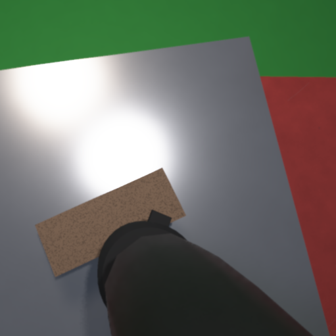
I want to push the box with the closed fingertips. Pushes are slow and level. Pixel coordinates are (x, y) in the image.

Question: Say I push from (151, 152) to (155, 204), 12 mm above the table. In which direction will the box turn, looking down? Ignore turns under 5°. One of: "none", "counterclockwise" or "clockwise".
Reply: clockwise
